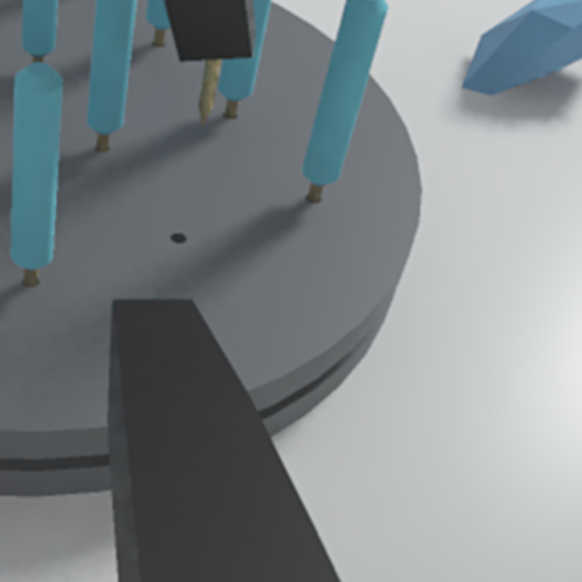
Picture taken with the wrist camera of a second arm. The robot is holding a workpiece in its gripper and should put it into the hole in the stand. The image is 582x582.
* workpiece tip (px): [202, 125]
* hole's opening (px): [178, 238]
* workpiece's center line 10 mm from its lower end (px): [210, 75]
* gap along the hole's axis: 27 mm
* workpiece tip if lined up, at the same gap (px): [198, 121]

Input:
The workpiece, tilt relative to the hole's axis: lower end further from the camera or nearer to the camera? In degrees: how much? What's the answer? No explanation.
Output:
0°

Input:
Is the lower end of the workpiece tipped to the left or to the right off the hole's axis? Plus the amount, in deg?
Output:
0°

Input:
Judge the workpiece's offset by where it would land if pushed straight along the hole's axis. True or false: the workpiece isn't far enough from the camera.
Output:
True

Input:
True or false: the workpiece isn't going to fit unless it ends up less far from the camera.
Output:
False
